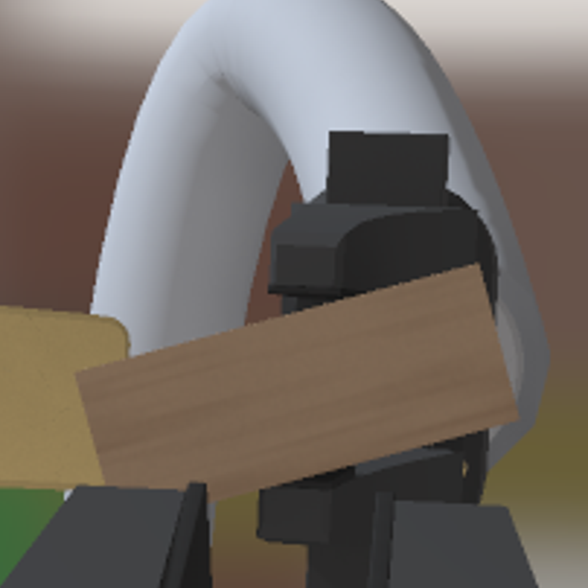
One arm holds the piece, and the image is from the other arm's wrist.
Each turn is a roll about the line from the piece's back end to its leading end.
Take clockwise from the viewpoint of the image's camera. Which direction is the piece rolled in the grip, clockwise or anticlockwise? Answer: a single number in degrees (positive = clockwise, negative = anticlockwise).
-18
